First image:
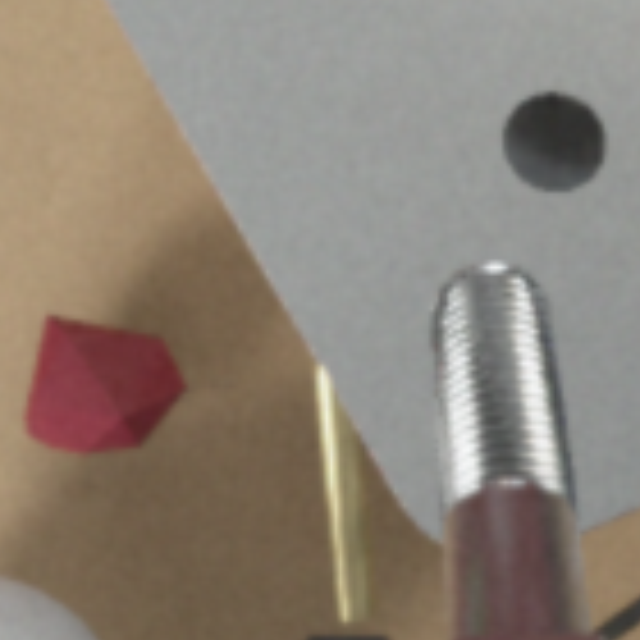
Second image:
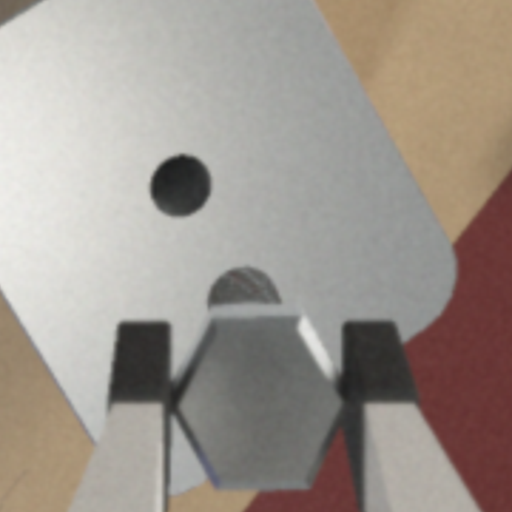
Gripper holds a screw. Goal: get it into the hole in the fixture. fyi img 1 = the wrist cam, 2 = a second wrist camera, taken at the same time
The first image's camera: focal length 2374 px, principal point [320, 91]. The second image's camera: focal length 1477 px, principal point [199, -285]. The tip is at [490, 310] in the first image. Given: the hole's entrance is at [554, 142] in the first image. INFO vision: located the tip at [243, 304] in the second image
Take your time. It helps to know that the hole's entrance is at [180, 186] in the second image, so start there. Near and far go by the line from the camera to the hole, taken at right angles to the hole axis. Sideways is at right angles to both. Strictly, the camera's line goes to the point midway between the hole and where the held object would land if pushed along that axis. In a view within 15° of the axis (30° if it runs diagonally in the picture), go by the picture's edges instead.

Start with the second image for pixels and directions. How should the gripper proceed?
Swing the screw's tail end 3 degrees right and 18 degrees away from the camera, pivoting on its tip. Move the screw 1.0 mm right and 0.6 mm away from the camera. Then slide it straight in.
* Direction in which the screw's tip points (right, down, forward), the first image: [0.01, -0.48, 0.87]
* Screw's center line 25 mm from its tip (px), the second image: [250, 342]
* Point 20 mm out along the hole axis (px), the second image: [207, 229]
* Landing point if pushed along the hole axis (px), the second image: [173, 186]
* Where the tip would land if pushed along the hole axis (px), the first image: [565, 143]
